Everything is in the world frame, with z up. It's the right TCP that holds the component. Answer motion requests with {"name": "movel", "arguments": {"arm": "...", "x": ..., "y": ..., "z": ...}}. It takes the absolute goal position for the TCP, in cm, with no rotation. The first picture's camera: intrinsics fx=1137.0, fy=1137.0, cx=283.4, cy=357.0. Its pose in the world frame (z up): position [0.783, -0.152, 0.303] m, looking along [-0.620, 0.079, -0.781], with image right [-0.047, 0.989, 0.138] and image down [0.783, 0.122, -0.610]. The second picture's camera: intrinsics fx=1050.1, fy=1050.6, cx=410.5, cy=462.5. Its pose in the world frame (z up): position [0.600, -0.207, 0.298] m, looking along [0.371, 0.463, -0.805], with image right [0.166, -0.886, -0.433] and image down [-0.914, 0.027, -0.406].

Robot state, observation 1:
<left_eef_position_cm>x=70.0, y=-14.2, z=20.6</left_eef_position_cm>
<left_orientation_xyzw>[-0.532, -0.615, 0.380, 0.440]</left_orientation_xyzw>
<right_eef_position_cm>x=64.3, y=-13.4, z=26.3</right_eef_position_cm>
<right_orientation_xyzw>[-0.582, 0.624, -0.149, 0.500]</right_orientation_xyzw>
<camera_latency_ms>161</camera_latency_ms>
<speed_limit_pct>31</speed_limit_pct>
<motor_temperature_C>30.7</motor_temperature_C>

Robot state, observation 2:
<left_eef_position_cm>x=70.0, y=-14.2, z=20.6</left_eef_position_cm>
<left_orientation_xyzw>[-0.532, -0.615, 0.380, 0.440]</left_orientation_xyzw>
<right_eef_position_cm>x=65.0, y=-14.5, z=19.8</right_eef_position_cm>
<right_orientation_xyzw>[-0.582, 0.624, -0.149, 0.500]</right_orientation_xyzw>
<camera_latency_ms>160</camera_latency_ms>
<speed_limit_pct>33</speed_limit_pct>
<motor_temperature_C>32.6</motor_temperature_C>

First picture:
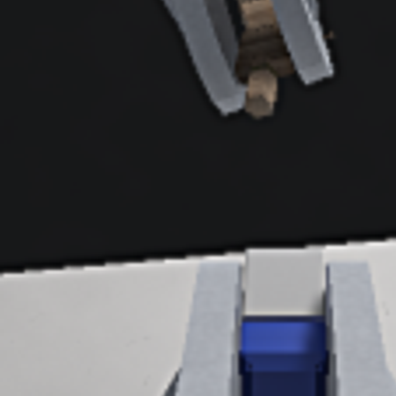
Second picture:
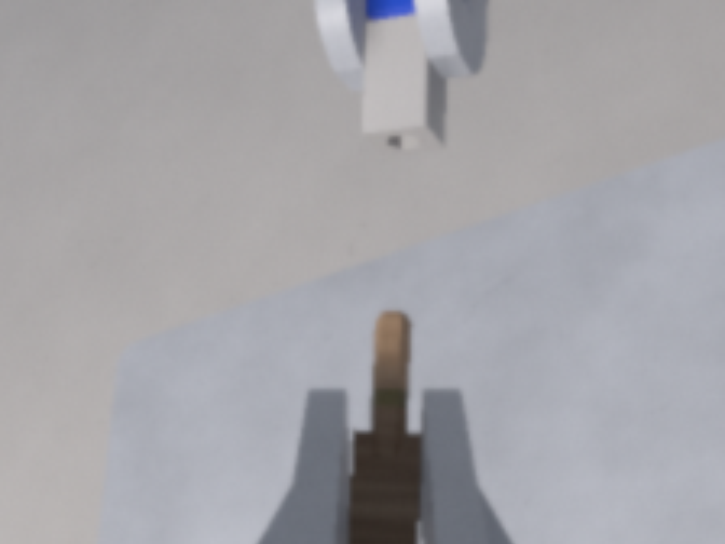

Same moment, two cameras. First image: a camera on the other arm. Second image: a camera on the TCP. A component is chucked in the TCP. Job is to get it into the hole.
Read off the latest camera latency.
160 ms
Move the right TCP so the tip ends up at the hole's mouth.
{"name": "movel", "arguments": {"arm": "right", "x": 67.9, "y": -14.0, "z": 19.6}}
